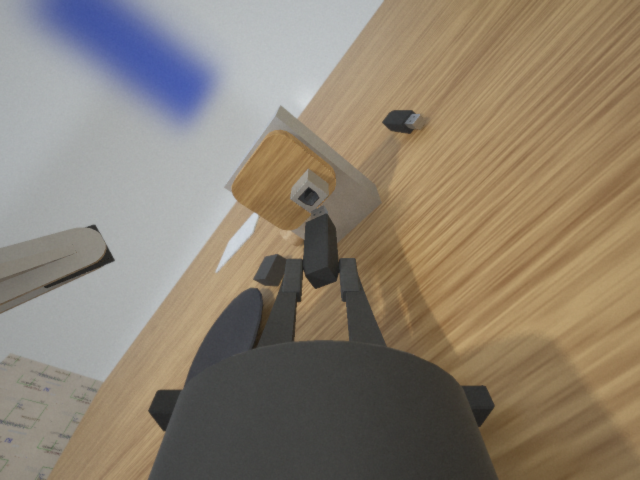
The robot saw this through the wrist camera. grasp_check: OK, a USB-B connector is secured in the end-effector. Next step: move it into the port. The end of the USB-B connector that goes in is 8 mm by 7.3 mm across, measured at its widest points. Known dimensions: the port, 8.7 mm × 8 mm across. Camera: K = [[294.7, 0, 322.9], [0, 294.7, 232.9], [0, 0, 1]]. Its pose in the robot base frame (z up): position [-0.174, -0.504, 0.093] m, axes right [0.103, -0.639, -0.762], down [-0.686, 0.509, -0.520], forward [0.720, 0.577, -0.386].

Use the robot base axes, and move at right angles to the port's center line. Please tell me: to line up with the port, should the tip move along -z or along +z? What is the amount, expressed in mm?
+z, 8 mm

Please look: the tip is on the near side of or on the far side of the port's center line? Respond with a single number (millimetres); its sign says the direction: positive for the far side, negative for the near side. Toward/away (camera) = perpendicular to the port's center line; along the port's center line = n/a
5

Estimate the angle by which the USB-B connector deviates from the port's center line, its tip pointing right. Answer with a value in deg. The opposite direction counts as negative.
0

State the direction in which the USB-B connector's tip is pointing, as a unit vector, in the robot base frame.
[0.98, 0.18, 0.00]

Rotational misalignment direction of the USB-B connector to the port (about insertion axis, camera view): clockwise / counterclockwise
clockwise

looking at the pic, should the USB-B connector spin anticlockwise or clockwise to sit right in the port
anticlockwise

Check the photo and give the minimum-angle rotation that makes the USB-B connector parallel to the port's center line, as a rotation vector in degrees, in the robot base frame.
[0, 0, 0]

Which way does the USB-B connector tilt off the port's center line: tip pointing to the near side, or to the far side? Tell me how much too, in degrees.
0 degrees

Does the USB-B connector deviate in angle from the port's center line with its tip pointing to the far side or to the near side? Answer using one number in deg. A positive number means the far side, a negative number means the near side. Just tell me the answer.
0

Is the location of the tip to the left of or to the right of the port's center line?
right

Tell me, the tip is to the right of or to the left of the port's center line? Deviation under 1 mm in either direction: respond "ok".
right

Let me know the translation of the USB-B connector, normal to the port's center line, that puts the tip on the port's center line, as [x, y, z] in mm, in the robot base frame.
[0.0, -0.2, 8.3]

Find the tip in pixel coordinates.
(320, 213)

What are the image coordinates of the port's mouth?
(309, 197)

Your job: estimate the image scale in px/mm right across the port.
1.8

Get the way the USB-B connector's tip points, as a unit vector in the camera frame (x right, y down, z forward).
[-0.01, -0.58, 0.81]

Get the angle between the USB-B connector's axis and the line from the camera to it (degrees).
32 degrees

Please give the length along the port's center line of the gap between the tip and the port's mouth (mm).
7 mm

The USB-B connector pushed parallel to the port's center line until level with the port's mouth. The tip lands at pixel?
(320, 206)
